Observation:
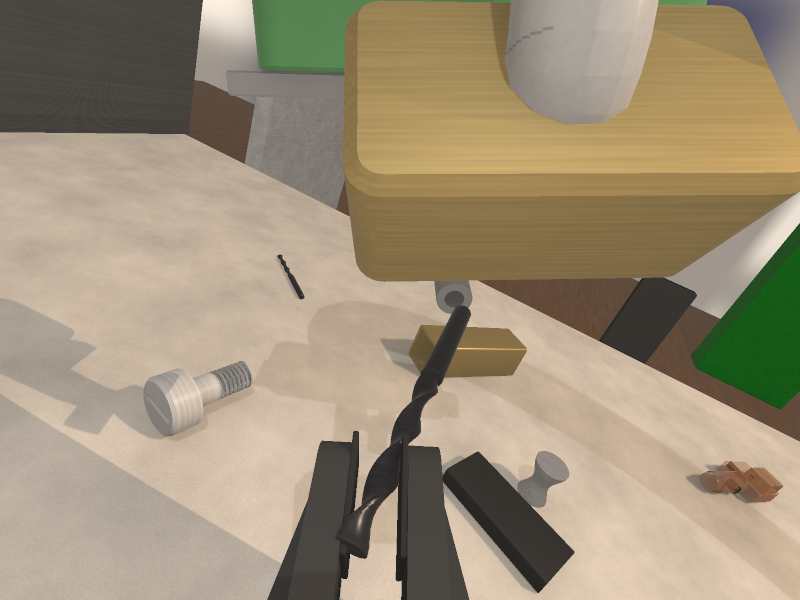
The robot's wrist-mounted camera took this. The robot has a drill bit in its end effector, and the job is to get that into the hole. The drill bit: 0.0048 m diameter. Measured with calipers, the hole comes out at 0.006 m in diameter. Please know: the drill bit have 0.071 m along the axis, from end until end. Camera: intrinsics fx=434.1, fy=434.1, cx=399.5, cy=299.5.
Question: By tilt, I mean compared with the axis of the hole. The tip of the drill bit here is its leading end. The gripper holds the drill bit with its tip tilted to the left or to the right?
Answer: The tip is tilted to the right.
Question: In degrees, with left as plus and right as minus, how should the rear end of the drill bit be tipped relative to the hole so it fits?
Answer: -16°
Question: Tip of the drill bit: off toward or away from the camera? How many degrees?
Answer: Away, 12°
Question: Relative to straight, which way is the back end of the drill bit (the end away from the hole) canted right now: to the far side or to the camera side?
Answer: Camera side
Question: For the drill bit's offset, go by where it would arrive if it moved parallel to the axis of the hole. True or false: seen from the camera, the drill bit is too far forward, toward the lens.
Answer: True
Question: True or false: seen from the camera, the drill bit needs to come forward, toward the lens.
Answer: False
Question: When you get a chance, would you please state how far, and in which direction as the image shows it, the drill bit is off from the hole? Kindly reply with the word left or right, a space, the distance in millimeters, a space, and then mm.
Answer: right 1.6 mm
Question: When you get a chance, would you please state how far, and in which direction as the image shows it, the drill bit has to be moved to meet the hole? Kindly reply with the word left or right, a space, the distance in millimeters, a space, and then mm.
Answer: left 1.6 mm
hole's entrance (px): [454, 299]
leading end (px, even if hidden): [462, 312]
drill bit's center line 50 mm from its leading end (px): [403, 437]
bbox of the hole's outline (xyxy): [444, 290, 464, 307]
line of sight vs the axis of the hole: 33°
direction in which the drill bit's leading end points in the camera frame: [0.32, -0.40, 0.86]
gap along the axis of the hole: 15.1 mm
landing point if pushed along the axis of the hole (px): [456, 283]
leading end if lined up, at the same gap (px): [459, 329]
